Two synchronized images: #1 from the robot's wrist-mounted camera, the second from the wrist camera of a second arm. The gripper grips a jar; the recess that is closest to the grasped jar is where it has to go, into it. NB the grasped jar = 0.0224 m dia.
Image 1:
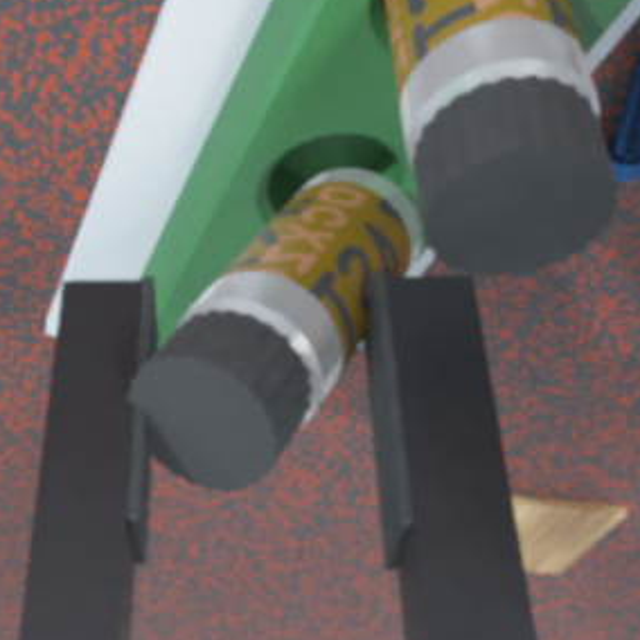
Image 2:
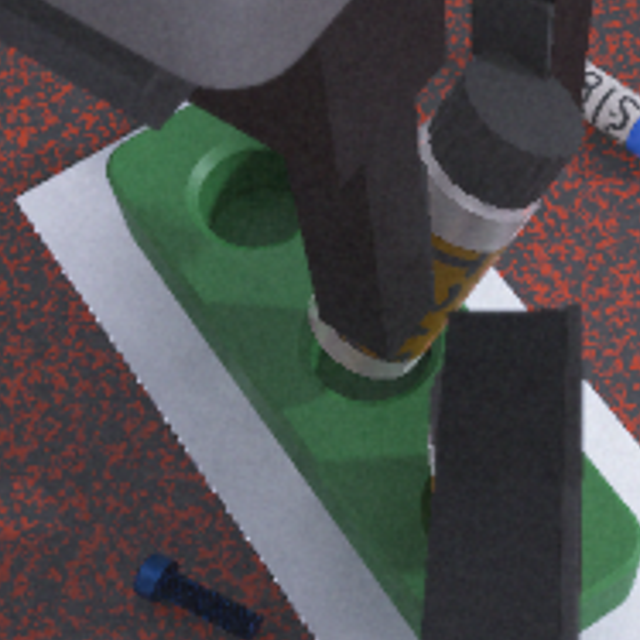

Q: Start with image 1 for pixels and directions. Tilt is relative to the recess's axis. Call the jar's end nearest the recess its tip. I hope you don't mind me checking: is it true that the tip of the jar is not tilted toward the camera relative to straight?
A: Yes

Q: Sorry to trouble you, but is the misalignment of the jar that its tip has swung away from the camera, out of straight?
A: Yes

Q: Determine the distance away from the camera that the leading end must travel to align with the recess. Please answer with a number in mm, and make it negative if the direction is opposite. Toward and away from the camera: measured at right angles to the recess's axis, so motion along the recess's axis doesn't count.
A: +1

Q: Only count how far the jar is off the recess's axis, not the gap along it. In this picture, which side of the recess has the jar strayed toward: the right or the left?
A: It has strayed toward the right.

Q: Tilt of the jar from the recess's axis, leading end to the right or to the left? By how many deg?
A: right, 22°

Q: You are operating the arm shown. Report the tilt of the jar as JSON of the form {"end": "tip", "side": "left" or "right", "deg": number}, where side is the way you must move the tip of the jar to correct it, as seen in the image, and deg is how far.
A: {"end": "tip", "side": "left", "deg": 22}
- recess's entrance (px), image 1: [335, 194]
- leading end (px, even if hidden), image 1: [357, 226]
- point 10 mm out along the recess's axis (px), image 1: [338, 236]
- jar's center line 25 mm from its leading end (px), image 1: [301, 297]
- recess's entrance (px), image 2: [369, 341]
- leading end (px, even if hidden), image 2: [360, 333]
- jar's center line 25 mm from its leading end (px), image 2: [422, 248]
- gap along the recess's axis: 9 mm
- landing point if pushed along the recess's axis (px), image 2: [364, 356]
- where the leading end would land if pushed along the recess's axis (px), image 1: [354, 190]
